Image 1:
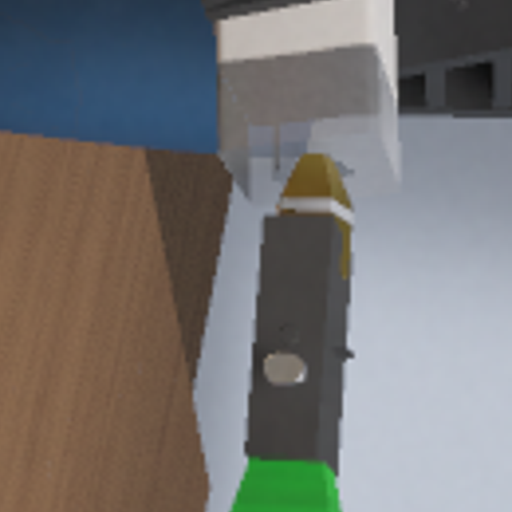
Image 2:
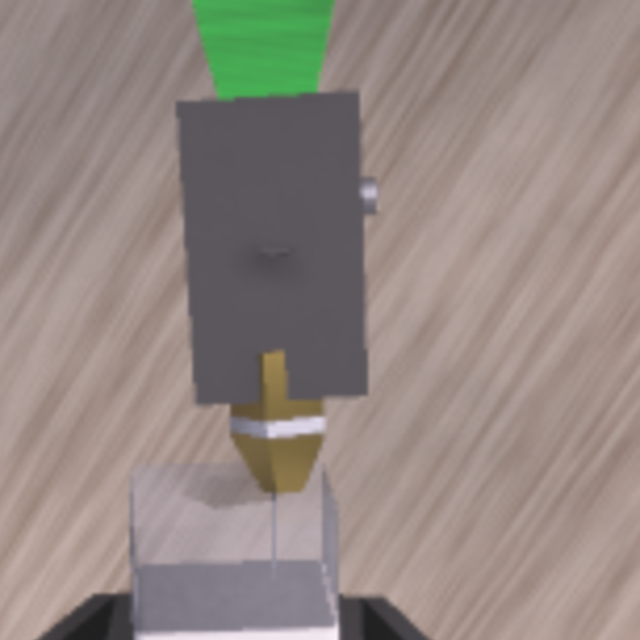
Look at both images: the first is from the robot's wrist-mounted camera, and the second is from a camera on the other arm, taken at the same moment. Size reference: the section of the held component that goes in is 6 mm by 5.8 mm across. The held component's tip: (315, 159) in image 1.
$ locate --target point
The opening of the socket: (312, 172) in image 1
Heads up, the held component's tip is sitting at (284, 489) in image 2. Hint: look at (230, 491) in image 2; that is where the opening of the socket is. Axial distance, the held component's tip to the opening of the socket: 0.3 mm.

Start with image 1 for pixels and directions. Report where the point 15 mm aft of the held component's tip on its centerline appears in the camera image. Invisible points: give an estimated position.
(301, 351)
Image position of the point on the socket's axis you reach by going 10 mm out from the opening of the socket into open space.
(315, 295)
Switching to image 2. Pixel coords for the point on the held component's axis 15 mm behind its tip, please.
(273, 247)
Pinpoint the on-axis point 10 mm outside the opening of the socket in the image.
(227, 336)
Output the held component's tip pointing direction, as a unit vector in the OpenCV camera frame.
[0.06, 0.97, 0.25]
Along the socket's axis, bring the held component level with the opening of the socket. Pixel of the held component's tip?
(284, 494)
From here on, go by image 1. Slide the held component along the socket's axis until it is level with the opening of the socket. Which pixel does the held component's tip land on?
(315, 155)
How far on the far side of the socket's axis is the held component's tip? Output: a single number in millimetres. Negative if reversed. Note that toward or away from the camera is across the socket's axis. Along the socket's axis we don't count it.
-3
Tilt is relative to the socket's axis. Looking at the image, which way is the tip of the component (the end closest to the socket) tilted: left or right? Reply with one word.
right
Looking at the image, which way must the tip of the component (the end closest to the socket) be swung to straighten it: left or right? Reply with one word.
left
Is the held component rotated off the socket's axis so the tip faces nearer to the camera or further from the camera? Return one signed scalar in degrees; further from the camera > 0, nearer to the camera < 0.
-3
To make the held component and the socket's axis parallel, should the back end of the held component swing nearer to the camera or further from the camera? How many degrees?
3° nearer
